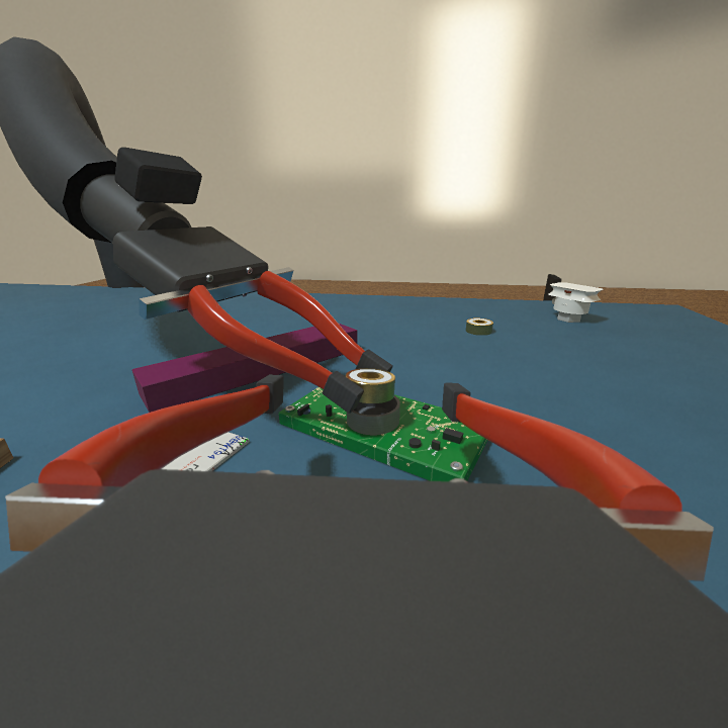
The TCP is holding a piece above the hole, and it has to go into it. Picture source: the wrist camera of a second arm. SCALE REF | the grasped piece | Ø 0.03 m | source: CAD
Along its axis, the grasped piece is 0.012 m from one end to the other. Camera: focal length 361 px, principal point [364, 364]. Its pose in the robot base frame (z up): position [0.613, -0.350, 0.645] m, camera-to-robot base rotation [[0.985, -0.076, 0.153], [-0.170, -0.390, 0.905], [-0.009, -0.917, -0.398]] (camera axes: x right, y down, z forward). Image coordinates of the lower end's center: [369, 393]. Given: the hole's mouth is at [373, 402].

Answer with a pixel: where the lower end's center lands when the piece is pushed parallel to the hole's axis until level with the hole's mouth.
[369, 405]
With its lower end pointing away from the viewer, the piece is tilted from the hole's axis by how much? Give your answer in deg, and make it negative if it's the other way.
-7
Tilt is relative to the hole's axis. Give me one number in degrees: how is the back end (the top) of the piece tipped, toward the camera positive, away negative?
-7°
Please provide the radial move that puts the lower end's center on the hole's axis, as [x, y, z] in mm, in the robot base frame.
[2.8, 3.1, 0.0]
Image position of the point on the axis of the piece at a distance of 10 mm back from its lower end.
[370, 378]
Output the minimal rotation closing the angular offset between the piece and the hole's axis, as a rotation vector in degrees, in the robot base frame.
[6, -4, 0]
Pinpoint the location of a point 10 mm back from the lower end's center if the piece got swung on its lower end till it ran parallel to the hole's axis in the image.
[369, 379]
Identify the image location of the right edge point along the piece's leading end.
[394, 395]
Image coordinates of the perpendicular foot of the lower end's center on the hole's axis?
[373, 391]
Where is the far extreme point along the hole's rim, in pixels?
[372, 391]
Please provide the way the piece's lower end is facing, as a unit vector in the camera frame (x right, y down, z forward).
[-0.04, 0.96, 0.28]
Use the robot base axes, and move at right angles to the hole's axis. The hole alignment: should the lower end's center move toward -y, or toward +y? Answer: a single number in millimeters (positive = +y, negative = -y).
3
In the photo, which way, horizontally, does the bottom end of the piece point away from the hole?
Left
